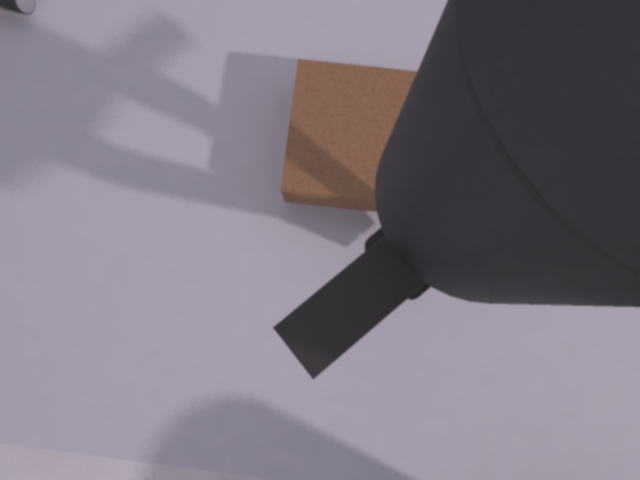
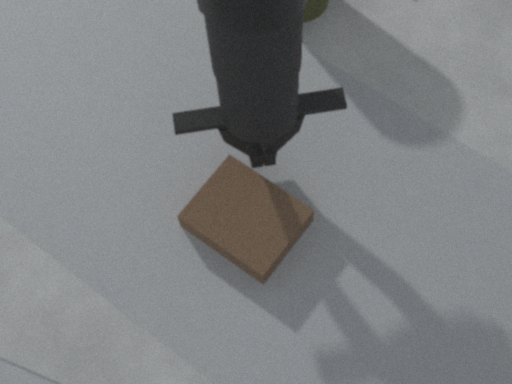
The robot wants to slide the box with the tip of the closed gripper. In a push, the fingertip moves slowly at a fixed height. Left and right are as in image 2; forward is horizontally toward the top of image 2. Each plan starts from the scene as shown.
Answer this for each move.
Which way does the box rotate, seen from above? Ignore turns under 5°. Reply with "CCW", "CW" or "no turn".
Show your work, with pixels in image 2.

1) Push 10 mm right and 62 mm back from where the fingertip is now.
Center of mass: (246, 218)
Path: (262, 157) to (274, 224)
Looking along the push, its line passes 22 mm left of the center of mass.
Pushing on the left turns it clockwise.
Answer: CW

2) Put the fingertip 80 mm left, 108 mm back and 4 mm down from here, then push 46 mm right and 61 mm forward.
Center of mass: (246, 218)
Path: (163, 280) to (221, 209)
Looking along the push, its line passes 21 mm left of the center of mass.
Pushing on the left turns it clockwise.
Answer: CW

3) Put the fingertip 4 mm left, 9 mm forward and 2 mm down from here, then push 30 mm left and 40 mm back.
Center of mass: (246, 218)
Path: (257, 149) to (221, 192)
Looking along the push, its line passes 30 mm right of the center of mass.
Pushing on the right turns it counterclockwise.
Answer: CCW

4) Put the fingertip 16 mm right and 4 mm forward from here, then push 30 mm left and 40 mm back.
Center of mass: (246, 218)
Path: (280, 152) to (245, 196)
Looking along the push, its line passes 12 mm right of the center of mass.
Pushing on the right turns it counterclockwise.
Answer: CCW

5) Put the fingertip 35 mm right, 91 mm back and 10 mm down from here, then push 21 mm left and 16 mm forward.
Center of mass: (246, 218)
Path: (305, 261) to (279, 244)
The line of the push goes through the center of mass.
That leaves almost no lever to turn it.
Answer: no turn

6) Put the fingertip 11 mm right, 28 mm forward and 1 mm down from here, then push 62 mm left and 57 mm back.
Center of mass: (246, 218)
Path: (274, 128) to (201, 189)
Looking along the push, its line passes 44 mm right of the center of mass.
Pushing on the right turns it counterclockwise.
Answer: CCW
